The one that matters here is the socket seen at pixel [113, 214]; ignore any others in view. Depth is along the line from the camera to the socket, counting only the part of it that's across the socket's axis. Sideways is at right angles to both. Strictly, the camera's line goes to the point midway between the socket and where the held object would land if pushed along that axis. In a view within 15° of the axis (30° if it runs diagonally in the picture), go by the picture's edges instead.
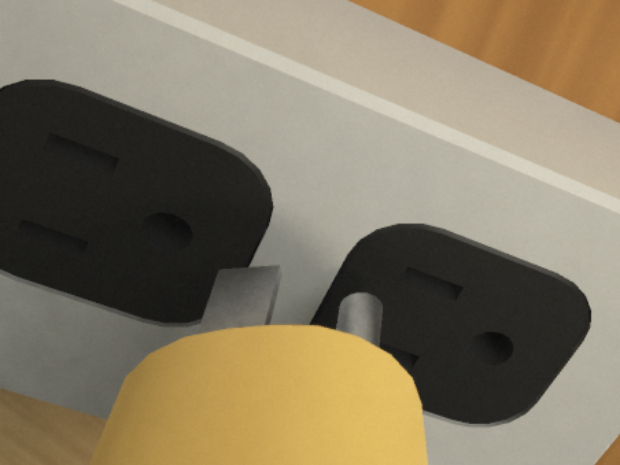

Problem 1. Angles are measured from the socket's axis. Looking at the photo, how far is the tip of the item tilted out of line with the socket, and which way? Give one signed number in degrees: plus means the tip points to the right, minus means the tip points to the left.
-4.2°
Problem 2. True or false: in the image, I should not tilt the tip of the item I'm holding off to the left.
True
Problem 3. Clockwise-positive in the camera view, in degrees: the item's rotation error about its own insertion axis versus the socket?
-28.4°
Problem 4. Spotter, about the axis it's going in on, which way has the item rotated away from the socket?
Counterclockwise
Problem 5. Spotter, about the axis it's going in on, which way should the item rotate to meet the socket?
Clockwise
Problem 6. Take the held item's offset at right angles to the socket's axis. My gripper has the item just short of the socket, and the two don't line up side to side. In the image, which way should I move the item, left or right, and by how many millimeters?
Left, 23.3 mm
